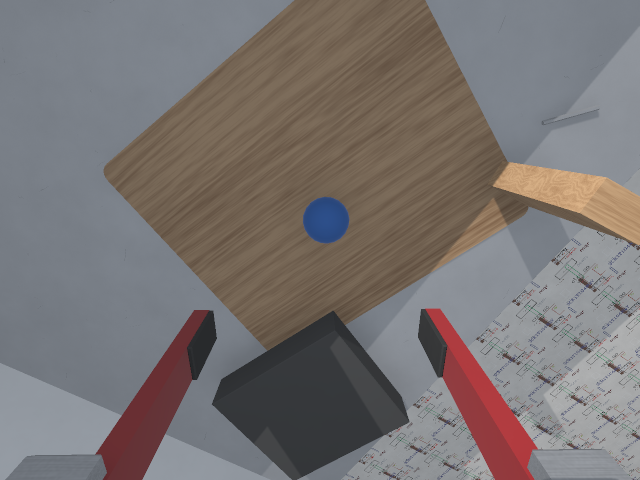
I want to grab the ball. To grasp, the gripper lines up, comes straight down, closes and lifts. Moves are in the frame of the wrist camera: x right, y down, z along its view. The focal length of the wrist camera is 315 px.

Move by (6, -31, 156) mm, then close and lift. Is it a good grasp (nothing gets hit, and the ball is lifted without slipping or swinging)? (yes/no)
no

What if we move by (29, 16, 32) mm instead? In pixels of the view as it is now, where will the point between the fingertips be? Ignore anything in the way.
(370, 336)

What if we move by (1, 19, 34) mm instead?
(320, 340)

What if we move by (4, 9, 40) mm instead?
(324, 321)

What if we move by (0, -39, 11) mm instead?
(317, 234)
